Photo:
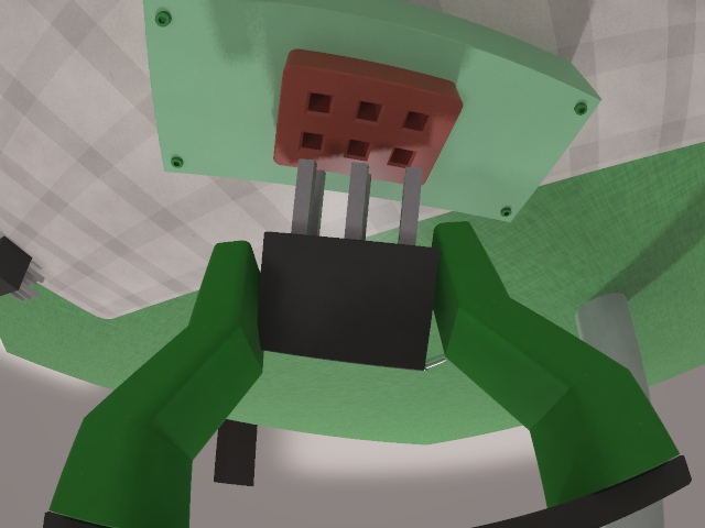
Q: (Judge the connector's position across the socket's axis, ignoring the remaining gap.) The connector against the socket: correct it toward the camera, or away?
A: toward the camera

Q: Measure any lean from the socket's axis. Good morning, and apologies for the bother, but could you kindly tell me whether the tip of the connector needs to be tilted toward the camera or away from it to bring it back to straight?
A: Away

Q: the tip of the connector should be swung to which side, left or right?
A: left

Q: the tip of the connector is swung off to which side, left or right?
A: right
